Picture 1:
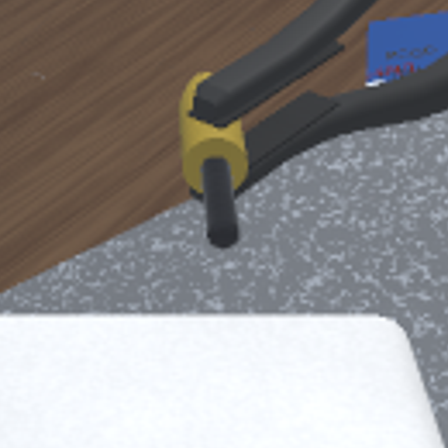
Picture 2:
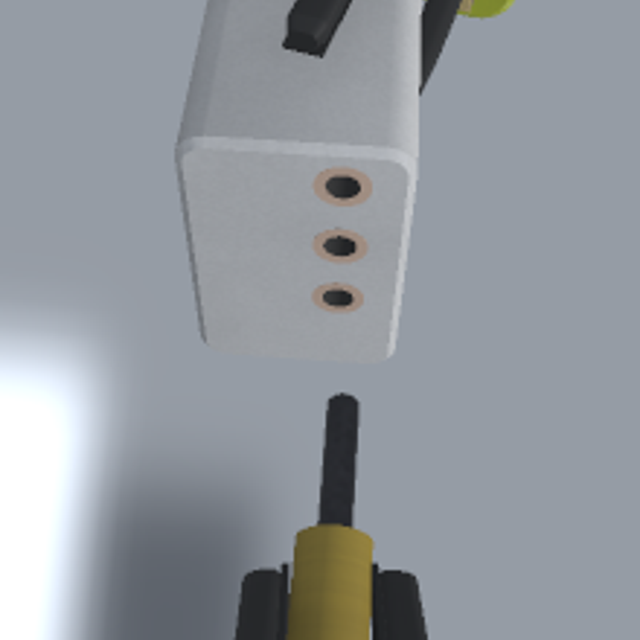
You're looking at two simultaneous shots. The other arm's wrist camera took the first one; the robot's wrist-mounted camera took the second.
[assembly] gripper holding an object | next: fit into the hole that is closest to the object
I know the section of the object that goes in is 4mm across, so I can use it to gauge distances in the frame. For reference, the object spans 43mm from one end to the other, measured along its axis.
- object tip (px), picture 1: (224,237)
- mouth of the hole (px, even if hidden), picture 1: (212,384)
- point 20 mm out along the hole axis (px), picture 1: (202,277)
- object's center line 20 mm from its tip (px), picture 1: (214,160)
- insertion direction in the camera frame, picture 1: [0.00, 0.46, -0.89]
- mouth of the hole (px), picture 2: (340,246)
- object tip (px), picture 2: (343,399)
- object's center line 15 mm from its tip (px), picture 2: (335,515)
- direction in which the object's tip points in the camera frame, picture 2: [0.08, -0.79, 0.61]
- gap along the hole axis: 25.7 mm
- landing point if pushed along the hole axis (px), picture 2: (354,234)
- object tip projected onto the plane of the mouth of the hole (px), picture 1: (240,369)
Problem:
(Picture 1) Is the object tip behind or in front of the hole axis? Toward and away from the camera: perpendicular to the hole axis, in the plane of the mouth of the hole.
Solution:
in front
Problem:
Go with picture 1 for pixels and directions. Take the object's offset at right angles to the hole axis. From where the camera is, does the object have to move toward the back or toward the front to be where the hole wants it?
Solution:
back
